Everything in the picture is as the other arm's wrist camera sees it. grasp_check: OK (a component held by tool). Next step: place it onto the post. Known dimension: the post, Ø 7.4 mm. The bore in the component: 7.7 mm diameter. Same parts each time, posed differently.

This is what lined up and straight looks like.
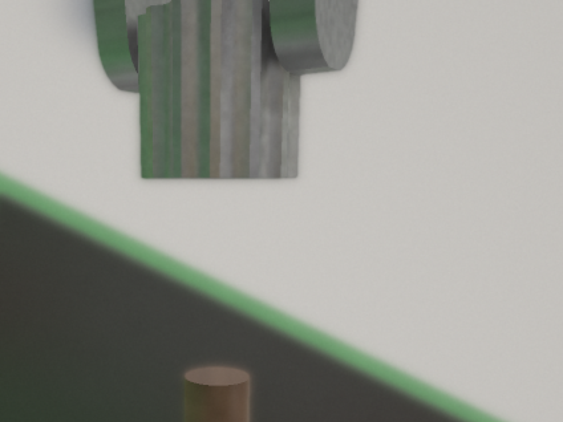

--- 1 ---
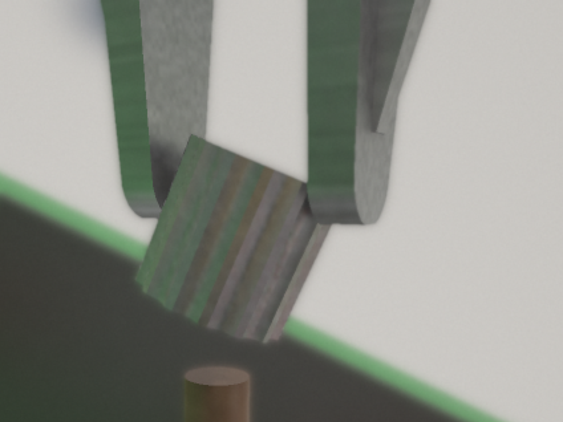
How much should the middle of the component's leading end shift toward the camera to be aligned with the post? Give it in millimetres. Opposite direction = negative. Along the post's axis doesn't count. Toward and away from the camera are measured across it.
-2.1
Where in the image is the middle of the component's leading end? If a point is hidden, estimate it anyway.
(207, 305)
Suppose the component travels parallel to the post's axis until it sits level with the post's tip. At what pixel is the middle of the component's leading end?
(207, 381)
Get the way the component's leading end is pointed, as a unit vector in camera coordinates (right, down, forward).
[-0.37, 0.89, 0.27]

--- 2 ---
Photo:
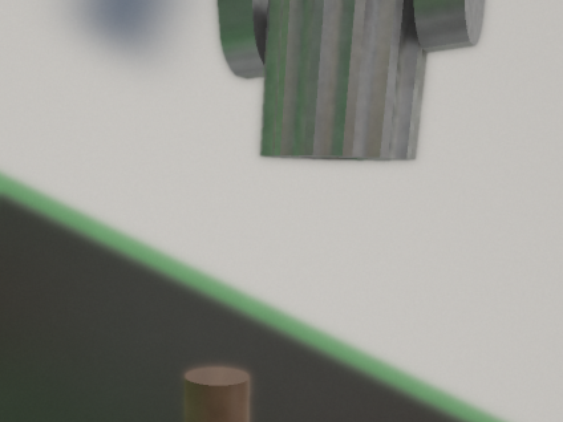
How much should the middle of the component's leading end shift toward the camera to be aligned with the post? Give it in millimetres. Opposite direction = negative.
3.9
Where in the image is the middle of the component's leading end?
(335, 158)
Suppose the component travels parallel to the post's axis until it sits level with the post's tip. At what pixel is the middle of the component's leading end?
(325, 369)
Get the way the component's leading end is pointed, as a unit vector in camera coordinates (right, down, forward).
[-0.03, 0.97, 0.22]
